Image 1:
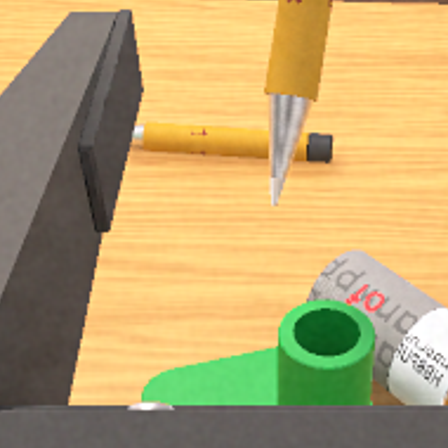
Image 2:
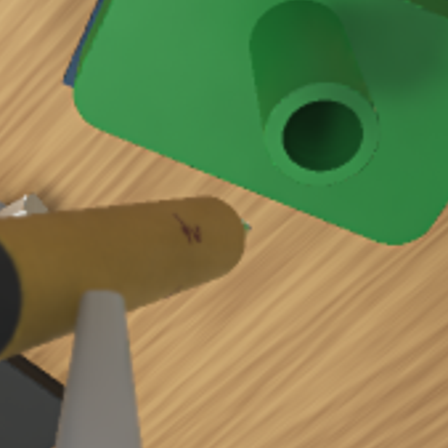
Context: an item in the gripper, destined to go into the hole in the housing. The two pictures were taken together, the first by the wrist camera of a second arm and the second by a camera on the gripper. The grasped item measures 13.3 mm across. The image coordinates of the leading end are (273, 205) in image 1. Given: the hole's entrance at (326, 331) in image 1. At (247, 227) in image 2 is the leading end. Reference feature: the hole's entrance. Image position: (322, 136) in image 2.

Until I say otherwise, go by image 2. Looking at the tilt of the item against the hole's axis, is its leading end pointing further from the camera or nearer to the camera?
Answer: further
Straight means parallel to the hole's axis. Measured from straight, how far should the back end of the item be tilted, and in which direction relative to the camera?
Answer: 32°, away from the camera
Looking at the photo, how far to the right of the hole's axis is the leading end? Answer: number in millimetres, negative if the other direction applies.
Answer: -18
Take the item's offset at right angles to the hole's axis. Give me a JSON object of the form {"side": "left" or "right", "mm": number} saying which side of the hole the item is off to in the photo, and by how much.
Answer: {"side": "left", "mm": 18}
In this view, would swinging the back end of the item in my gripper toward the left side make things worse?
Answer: Yes
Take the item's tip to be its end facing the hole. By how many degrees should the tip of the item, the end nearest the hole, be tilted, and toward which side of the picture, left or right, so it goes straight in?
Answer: 13° to the left
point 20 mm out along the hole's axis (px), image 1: (329, 268)
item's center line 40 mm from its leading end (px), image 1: (299, 43)
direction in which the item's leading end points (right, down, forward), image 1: [-0.15, 0.98, -0.09]
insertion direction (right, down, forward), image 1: [-0.04, 0.88, 0.48]
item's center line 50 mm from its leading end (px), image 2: (155, 249)
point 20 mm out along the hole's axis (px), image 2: (335, 186)
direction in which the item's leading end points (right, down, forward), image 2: [0.34, 0.06, 0.94]
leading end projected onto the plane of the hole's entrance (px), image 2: (238, 148)
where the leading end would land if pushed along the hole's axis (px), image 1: (272, 300)
